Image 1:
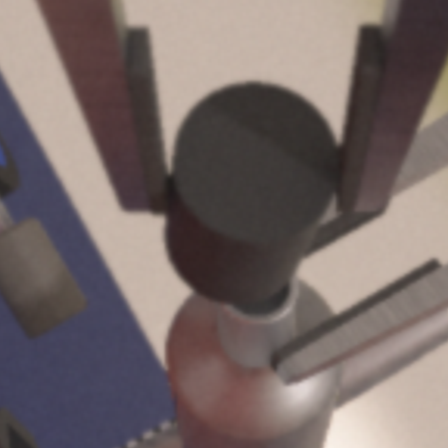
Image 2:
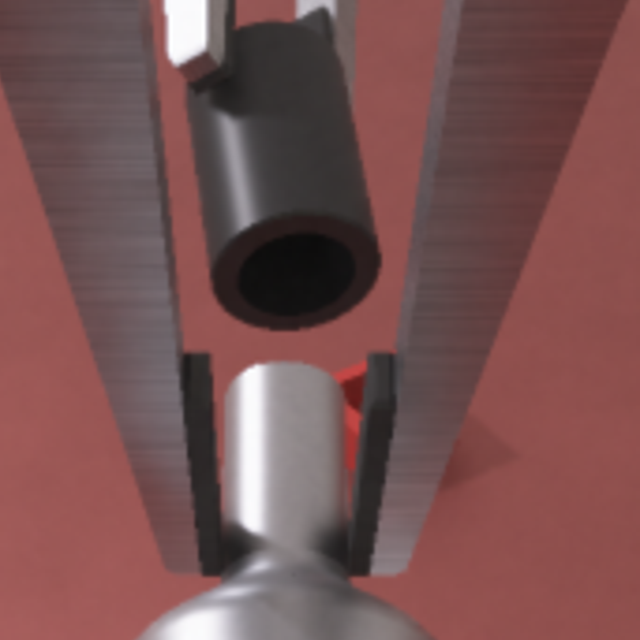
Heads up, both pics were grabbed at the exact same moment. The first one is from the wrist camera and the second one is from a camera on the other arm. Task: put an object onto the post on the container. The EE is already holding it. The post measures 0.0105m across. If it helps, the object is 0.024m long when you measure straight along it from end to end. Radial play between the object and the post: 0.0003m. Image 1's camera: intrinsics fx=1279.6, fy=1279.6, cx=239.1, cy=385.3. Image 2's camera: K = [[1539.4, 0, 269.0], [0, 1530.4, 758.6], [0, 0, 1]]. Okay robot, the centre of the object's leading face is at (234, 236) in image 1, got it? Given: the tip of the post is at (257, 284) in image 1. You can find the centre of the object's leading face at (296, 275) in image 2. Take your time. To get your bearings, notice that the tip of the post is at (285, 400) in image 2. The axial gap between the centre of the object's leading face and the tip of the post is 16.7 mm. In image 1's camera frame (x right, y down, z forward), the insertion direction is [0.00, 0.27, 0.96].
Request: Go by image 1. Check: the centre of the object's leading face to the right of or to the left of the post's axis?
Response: left
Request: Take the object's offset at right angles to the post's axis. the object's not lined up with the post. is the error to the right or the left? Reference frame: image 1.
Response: to the left
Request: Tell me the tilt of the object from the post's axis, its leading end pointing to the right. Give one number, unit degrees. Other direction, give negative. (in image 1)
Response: -6
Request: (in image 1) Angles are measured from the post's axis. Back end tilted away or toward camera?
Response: toward
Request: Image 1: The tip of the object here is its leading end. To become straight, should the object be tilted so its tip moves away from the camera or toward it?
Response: It should be tilted so its tip moves toward the camera.
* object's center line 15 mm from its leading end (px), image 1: (247, 192)
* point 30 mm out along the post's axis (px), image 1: (260, 182)
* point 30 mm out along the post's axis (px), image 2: (284, 151)
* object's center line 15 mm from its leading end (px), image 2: (276, 156)
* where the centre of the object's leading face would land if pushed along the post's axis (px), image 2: (297, 418)
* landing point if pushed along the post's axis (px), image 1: (235, 287)
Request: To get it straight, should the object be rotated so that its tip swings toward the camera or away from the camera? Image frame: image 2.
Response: Toward the camera
